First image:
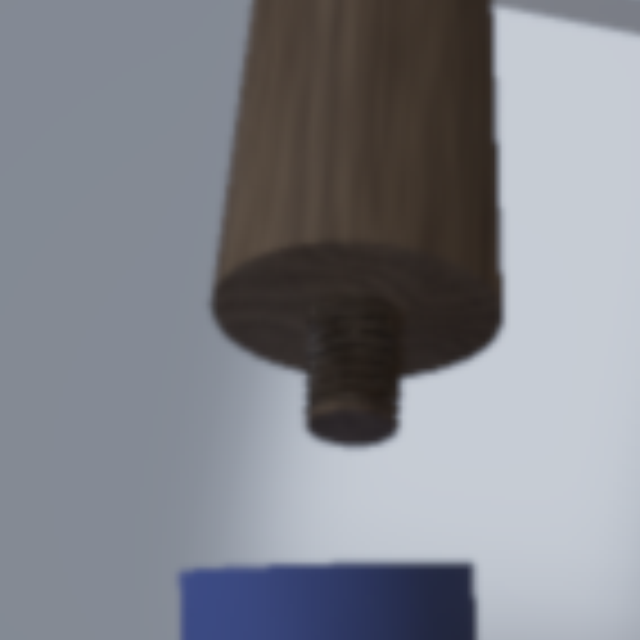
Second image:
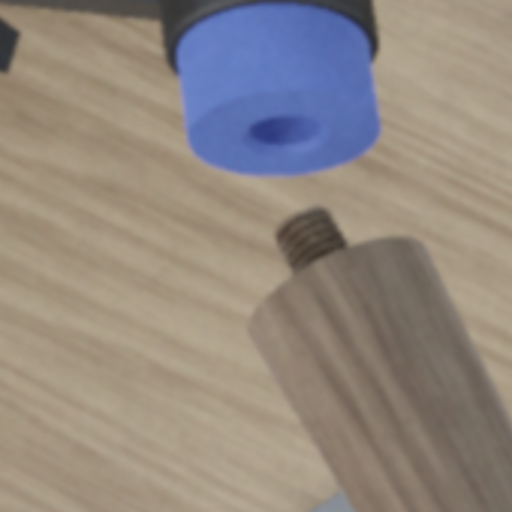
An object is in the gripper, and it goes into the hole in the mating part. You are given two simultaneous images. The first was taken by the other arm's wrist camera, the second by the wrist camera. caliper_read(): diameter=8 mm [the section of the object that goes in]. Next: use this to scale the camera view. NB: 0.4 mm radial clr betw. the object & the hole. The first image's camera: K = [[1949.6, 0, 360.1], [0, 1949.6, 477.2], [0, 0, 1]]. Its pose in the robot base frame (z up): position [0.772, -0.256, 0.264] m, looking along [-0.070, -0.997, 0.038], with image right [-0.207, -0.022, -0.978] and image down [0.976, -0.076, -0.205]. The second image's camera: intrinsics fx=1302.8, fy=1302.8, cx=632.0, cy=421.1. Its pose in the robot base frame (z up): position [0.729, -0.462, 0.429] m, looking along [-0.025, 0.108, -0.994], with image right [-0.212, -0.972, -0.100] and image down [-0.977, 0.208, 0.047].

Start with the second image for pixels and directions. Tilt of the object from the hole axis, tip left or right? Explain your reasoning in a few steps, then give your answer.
Tip at (301, 223)
30 mm back along its center line: (414, 430)
If it were straight, that would be at (333, 457)
The difference has a component of 83.6 px right
At about 8.51 px/mm, that's 83.6 / 8.51 = 9.8 mm
Its back end leans asin(9.8 / 30) = 19° that way, so its tip points left
Final answer: left
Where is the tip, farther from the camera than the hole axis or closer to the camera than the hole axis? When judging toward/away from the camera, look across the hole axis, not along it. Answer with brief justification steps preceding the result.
The second image: tip at (301, 223), hole at (286, 136)
The first image: tip at (351, 429), hole at (327, 567)
Let g be the gap along the axis, d the offset away from the second image's camera, and s the offset to the right in the second image
s ≈ 0.4 mm
In the second image it looks 10.7 mm out along the axis: 0.9 g + 0.44 d = 10.7
In the first image it looks 2.2 mm across the axis (right is positive): 0.93 d + 0.37 s = 2.2
Solving: g = 10.8 mm, d = 2.2 mm
Final answer: farther
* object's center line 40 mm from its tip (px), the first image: (372, 12)
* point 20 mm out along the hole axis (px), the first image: (320, 316)
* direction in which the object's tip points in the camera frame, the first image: [-0.04, 0.92, -0.39]
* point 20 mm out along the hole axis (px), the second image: (307, 287)
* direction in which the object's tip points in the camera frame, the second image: [-0.50, -0.85, 0.17]
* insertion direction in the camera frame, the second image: [-0.18, -0.96, 0.21]
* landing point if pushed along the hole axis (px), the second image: (290, 144)
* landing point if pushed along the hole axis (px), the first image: (355, 566)
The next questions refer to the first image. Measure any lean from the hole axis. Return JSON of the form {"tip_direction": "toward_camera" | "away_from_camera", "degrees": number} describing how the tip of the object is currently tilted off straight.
{"tip_direction": "toward_camera", "degrees": 19}
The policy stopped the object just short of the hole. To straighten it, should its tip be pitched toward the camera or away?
Its tip should be pitched away from the camera.
